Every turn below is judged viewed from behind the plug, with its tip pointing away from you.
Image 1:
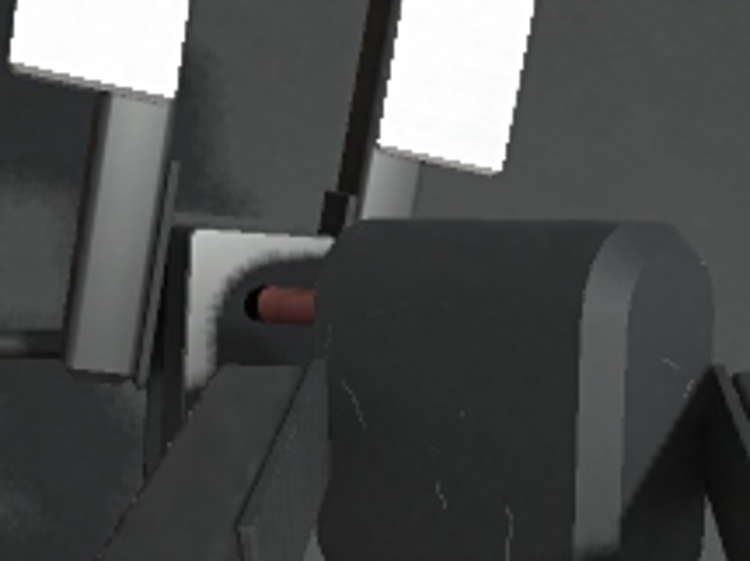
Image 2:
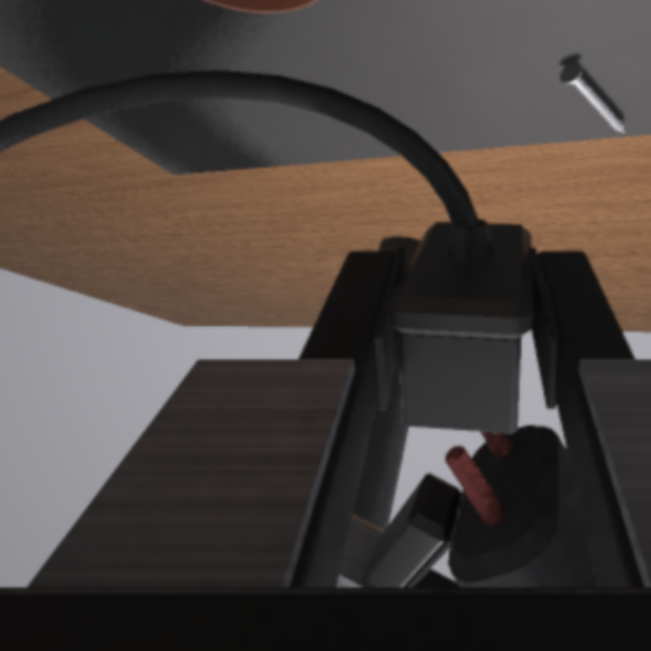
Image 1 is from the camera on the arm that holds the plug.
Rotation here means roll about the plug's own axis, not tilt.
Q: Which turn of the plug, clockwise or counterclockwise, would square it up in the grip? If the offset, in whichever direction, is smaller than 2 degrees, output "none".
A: none
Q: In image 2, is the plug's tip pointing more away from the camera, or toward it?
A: toward
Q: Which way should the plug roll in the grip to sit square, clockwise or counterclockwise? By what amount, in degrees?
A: 1 degree counterclockwise
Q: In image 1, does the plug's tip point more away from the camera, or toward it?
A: away
